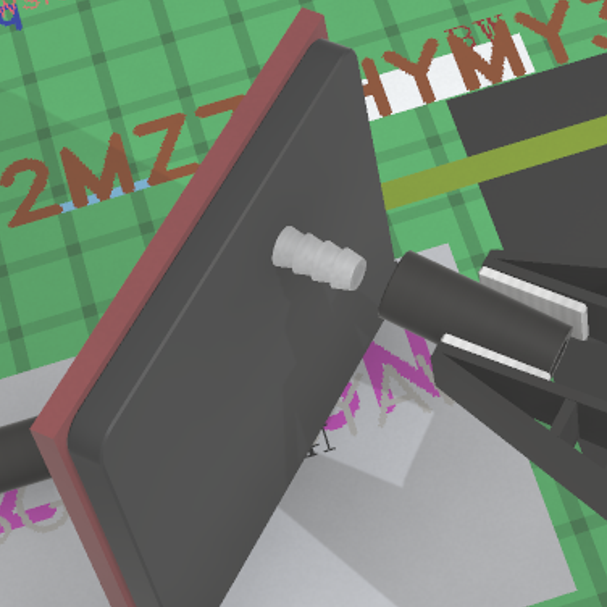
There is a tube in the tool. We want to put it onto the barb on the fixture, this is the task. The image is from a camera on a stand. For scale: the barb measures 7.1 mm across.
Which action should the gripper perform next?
Swing the tube's back end 4° toward the top of the picture and 10° to the near side, pivoting on its leading end. Move the tube 1 mm toward the bottom of the picture and 2 mm to the far side. Then push it straight on.

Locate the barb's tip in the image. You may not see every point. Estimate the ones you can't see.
(358, 274)

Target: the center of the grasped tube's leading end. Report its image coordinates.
(393, 283)

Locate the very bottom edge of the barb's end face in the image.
(352, 290)

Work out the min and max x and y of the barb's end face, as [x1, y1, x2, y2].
[350, 258, 366, 290]

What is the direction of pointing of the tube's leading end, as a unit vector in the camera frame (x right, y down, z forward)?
[-0.90, -0.41, 0.17]

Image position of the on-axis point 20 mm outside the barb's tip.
(468, 317)

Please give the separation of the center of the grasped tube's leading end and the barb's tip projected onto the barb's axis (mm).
7

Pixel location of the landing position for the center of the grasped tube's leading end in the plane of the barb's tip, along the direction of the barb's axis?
(356, 268)
